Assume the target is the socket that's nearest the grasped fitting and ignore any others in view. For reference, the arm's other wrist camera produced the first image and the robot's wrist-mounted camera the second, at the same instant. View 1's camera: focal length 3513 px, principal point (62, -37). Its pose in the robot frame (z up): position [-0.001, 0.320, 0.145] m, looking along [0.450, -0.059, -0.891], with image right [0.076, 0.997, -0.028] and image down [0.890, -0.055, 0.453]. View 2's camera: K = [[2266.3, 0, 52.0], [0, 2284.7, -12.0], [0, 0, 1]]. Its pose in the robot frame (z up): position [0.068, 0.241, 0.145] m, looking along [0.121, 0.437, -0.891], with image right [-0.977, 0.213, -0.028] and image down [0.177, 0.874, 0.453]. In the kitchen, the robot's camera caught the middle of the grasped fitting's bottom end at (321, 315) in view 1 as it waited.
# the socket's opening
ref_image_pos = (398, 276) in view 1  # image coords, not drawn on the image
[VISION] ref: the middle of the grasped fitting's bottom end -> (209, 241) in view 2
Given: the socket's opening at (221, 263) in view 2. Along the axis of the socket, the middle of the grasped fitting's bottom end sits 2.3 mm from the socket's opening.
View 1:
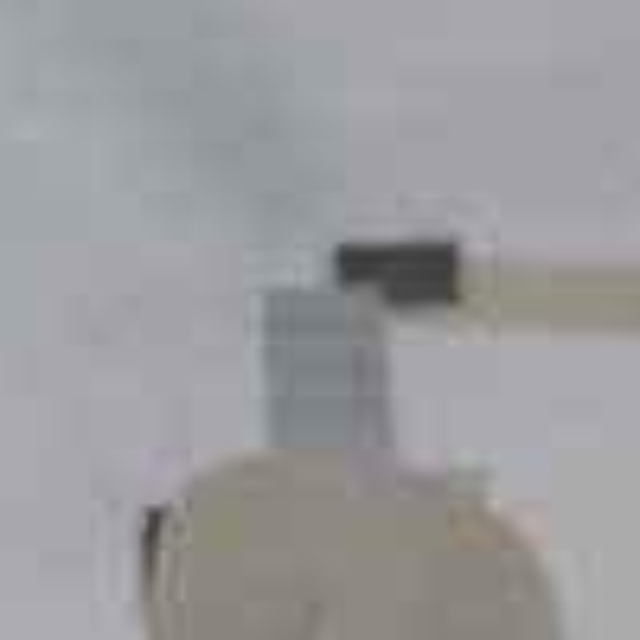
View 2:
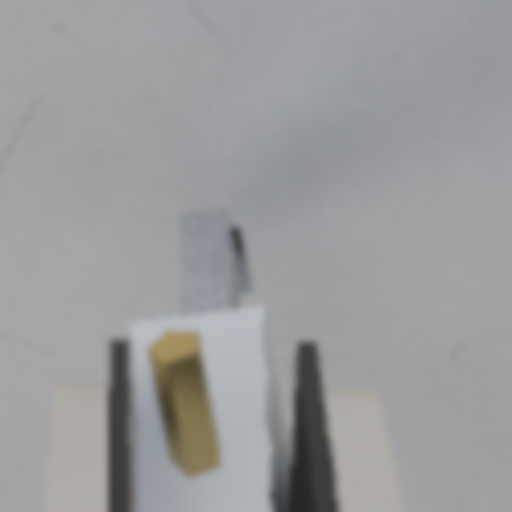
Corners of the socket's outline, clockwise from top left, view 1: (333, 245), (460, 238), (462, 306), (336, 312)
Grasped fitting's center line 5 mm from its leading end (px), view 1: (326, 385)
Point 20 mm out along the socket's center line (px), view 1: (429, 563)
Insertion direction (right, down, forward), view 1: [0.03, -0.45, 0.89]
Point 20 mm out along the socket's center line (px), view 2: (235, 456)
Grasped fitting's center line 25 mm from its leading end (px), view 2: (213, 495)
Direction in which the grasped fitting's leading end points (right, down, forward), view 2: [0.05, -0.46, 0.89]
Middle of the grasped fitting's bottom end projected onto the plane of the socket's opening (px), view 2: (208, 222)
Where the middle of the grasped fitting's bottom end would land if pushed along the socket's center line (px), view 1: (319, 285)
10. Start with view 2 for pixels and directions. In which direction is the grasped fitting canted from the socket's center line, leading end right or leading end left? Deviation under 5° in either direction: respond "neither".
neither
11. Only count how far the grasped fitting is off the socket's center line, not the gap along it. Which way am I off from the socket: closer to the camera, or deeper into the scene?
Closer to the camera.
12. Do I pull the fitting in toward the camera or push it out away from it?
Push it out away from the camera, 3.3 mm.
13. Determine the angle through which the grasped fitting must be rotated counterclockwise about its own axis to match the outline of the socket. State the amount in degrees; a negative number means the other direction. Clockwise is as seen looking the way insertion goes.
2
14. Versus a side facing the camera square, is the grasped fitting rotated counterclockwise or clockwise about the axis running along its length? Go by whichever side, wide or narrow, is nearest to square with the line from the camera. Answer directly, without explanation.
Counterclockwise
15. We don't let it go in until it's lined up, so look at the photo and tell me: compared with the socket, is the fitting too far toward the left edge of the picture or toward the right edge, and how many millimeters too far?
Toward the left edge, 0.7 mm
